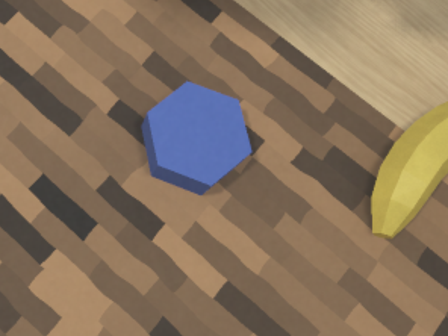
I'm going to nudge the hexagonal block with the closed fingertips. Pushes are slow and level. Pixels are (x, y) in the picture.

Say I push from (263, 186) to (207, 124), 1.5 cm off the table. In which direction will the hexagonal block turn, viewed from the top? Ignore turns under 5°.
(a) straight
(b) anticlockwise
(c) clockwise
b
